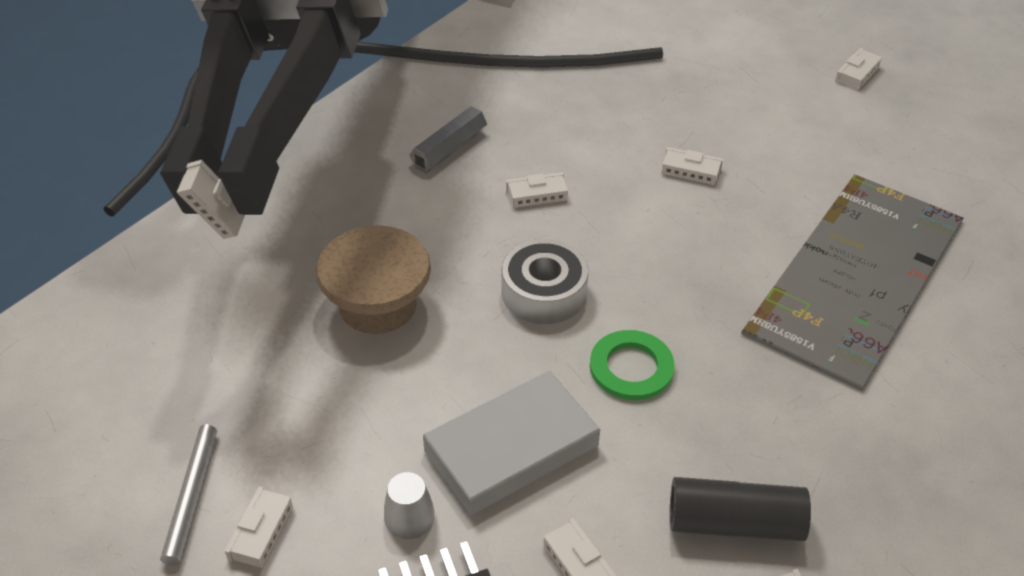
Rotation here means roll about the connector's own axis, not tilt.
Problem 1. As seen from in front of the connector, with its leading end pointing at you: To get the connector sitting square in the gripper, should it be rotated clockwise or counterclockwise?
Clockwise
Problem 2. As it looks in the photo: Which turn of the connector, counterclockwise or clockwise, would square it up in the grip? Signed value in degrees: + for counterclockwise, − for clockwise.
-17.6
